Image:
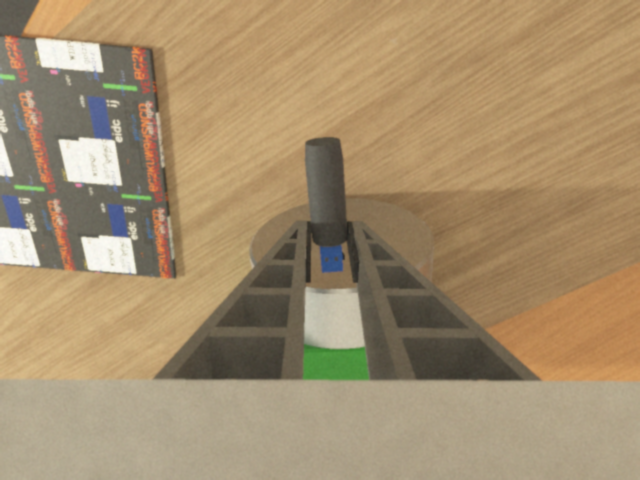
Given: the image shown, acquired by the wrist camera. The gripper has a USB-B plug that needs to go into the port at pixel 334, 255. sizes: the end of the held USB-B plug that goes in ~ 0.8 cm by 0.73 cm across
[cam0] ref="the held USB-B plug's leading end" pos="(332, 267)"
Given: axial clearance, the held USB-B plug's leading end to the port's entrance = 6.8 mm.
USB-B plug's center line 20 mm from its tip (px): (328, 219)
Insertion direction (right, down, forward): [0.07, 0.86, 0.50]
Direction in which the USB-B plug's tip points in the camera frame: [0.08, 0.89, 0.46]
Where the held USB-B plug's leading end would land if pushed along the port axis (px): (333, 282)

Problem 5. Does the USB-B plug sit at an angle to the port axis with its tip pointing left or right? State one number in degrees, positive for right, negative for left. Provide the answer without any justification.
0

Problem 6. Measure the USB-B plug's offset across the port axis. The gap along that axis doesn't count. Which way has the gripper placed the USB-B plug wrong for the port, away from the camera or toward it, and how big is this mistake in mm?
Toward the camera, 19.2 mm.

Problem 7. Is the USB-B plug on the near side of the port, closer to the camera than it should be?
Yes

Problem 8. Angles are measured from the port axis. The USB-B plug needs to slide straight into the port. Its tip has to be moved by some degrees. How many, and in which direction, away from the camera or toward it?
3 degrees, away from the camera.

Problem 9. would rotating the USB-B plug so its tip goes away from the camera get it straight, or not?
yes
